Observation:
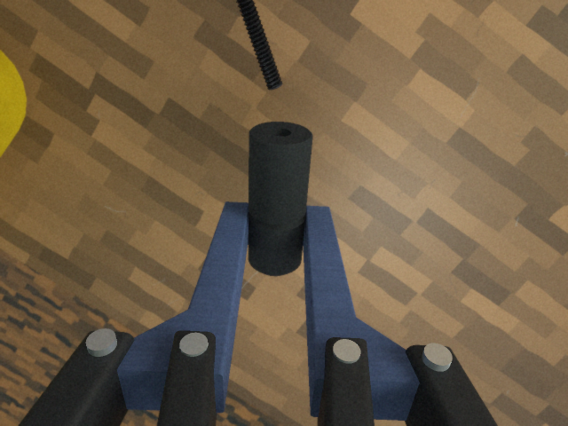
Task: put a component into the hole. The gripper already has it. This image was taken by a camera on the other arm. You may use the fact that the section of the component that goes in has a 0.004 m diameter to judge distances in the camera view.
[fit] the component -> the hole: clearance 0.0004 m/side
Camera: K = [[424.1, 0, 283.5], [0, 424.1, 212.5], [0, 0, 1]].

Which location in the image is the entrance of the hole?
[281, 132]
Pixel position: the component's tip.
[275, 86]
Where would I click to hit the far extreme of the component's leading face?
[275, 84]
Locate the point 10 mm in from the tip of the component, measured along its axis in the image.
[260, 45]
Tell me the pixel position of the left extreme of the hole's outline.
[270, 131]
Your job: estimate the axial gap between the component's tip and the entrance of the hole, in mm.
8
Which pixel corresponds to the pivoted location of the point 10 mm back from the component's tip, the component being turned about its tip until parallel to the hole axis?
[277, 42]
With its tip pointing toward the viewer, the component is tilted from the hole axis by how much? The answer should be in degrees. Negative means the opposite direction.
-2.6
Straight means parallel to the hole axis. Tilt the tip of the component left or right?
Left
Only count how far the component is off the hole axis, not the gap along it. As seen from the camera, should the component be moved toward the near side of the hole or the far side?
near
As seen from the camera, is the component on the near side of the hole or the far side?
far
